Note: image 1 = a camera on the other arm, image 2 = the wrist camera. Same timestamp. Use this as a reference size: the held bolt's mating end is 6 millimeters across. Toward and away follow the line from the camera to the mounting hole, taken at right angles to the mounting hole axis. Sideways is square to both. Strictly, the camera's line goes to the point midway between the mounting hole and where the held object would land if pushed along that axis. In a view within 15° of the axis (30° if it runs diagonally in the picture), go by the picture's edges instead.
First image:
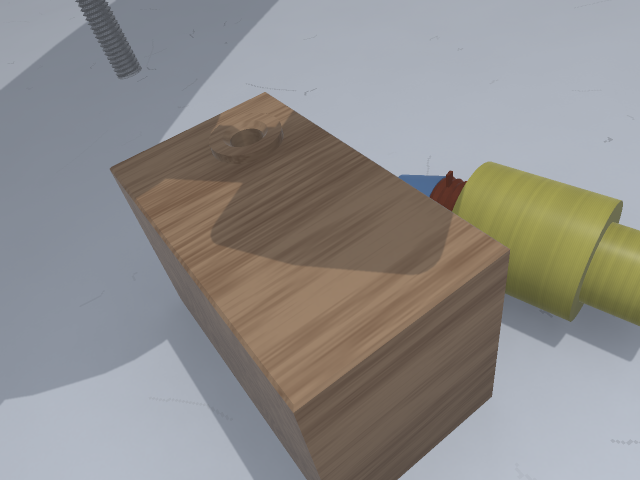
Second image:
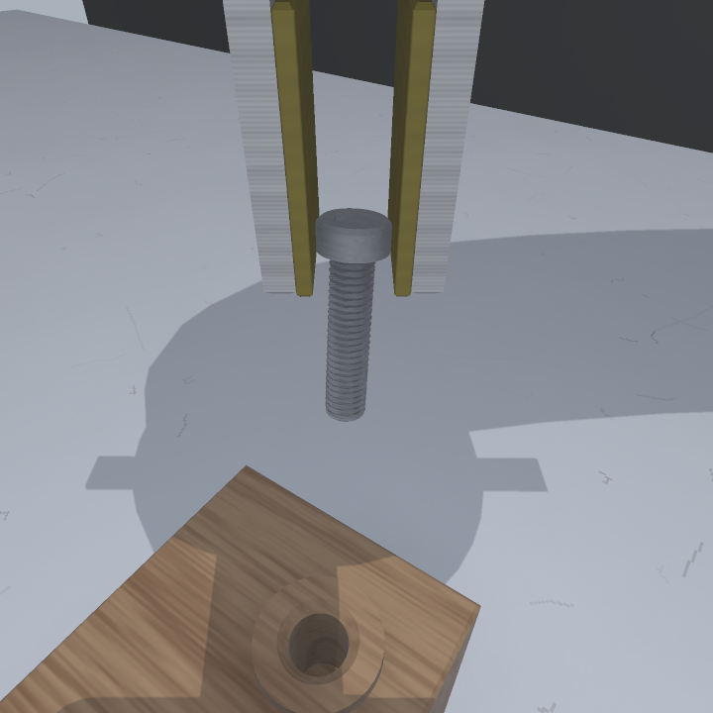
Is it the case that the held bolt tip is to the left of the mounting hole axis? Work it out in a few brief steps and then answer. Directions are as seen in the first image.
Tip at [130, 73], mounting hole at [245, 133]
Gap along the axis ≈ 11.7 mm
Pushed straight in, it lands at [150, 118]
Its miss has a component of 83.3 px to the left
Scale that way ≈ 4.4 px/mm
Offset = 83.3 / 4.4 = 18.9 mm
Final answer: Yes
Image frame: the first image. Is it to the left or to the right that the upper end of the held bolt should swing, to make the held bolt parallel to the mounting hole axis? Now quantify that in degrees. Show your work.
Tip at [130, 73]
10 mm back along its center line: [107, 30]
If it were straight, that would be at [111, 30]
The difference has a component of 3.9 px to the left
At about 4.82 px/mm, that's 3.9 / 4.82 = 0.8 mm
Its upper end leans asin(0.8 / 10) = 5° that way, so its tip points to the right
Final answer: Right, 5 degrees
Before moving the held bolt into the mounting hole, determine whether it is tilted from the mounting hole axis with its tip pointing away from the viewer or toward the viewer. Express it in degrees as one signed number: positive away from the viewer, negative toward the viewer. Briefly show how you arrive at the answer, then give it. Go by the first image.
Tip at [130, 73]
10 mm back along its center line: [107, 30]
If it were straight, that would be at [111, 30]
The difference has a component of 1.9 px away from the viewer
At about 1.61 px/mm, that's 1.9 / 1.61 = 1.2 mm
Its upper end leans asin(1.2 / 10) = 7° that way, so its tip points toward the viewer
Final answer: -7
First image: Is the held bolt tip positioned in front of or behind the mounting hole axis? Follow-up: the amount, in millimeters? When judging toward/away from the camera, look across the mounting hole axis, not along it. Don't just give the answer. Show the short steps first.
The first image: tip at [130, 73], mounting hole at [245, 133]
The second image: tip at [345, 410], mounting hole at [318, 639]
Let g be the gap along the axis, d the offset away from the first image's camera, and s the offset to the right in the first image
s ≈ -18.9 mm
In the first image it looks 19.7 mm out along the axis: 0.86 g + 0.52 d + 0.05 s = 19.7
In the second image it looks 6.3 mm across the axis (right is positive): 0.83 d + 0.56 s = 6.3
Solving: g = 11.7 mm, d = 20.3 mm
Final answer: Behind, 20.3 mm
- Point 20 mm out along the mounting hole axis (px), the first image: [218, 47]
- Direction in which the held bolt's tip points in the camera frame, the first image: [0.27, 0.75, 0.60]
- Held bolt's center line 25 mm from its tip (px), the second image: [352, 249]
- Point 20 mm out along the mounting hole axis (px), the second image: [312, 551]
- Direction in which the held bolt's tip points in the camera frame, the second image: [-0.05, 0.85, 0.53]
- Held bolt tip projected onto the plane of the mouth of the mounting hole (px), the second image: [345, 461]
